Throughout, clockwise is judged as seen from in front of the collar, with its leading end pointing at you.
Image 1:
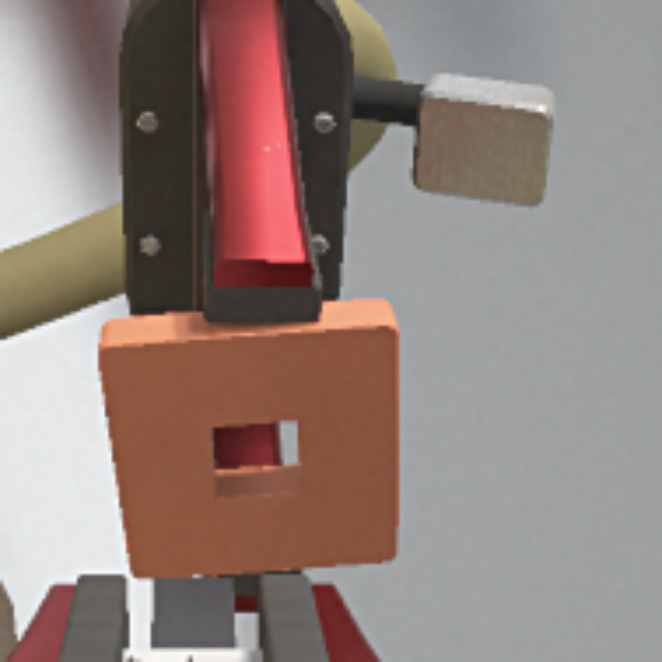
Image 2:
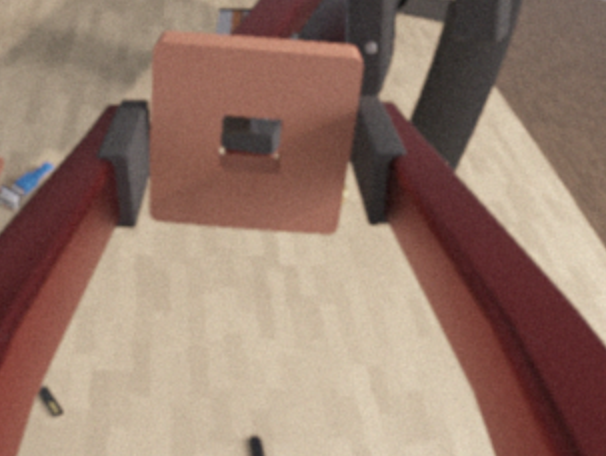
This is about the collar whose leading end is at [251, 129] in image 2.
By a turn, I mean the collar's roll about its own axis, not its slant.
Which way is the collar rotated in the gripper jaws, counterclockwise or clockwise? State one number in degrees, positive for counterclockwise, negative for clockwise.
+5

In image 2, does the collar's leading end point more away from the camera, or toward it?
Away

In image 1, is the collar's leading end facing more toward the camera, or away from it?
Toward
